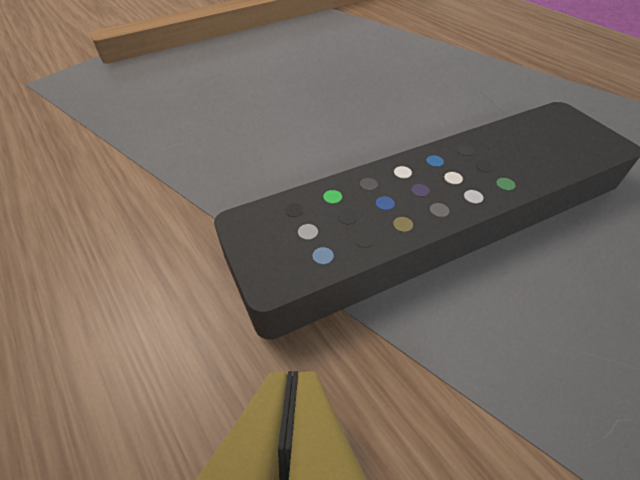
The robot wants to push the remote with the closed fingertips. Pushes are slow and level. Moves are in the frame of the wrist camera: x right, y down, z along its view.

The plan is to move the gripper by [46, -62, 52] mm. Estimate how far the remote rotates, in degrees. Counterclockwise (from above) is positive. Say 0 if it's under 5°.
-20

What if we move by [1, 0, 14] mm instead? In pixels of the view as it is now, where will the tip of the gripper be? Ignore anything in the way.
[300, 378]

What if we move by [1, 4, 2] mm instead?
[297, 406]
